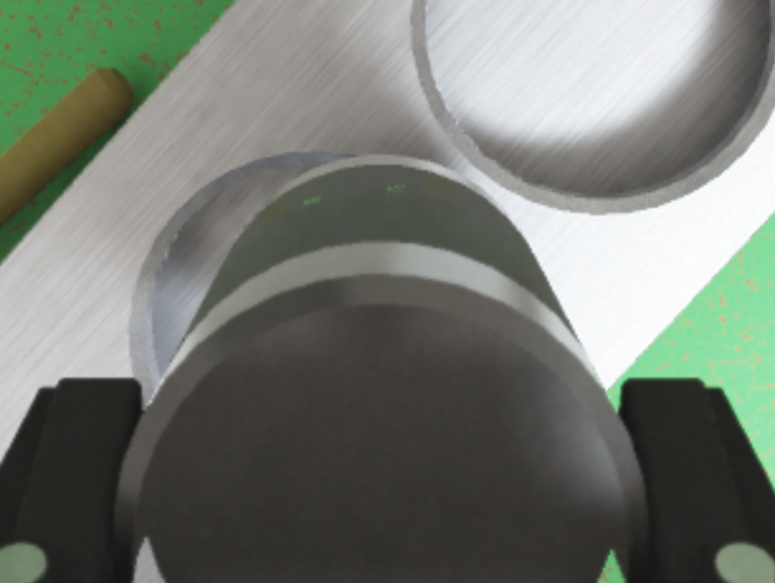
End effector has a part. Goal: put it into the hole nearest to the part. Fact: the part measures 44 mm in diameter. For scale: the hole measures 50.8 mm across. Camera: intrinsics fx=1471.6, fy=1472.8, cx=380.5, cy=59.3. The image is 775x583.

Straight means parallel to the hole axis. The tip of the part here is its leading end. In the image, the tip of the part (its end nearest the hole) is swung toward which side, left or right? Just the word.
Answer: left

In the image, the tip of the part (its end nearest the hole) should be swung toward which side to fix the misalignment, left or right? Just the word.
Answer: right

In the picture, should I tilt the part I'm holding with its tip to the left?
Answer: No

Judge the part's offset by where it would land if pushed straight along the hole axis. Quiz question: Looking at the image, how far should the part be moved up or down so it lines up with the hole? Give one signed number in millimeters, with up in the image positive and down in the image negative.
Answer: -7.1 mm

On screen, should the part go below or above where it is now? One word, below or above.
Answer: below

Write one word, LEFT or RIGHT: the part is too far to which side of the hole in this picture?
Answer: RIGHT

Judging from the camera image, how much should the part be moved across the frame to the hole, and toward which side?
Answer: 10.4 mm toward the left

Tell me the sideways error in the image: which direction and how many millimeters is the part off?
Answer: Right, 10.4 mm
